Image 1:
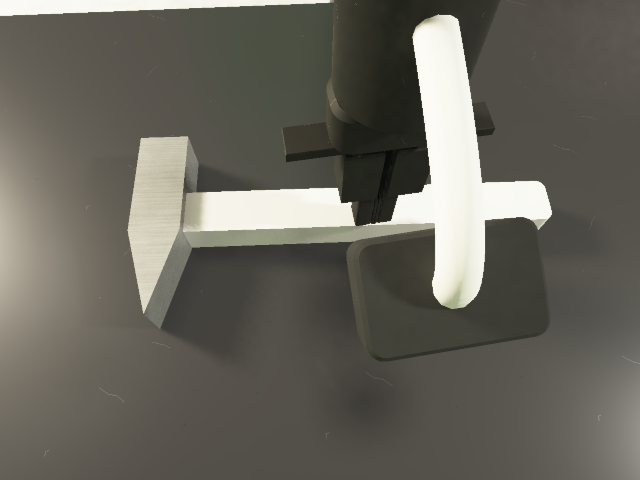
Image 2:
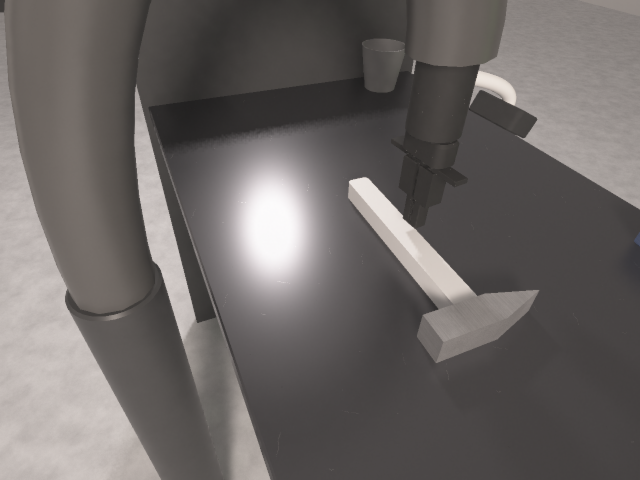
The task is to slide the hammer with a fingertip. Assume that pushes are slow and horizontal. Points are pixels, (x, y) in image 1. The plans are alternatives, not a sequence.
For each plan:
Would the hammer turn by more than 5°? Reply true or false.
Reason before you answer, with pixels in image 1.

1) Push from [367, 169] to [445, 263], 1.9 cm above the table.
Center of mass: [187, 213]
Looking along the push, its line passes 11.9 cm left of the center of mass.
Pushing on the left turns it clockwise.
Answer: true

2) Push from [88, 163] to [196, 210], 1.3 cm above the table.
Center of mass: [187, 213]
Looking along the push, its line passes 0.6 cm left of the center of mass.
Pushing on the left turns it clockwise.
Answer: true
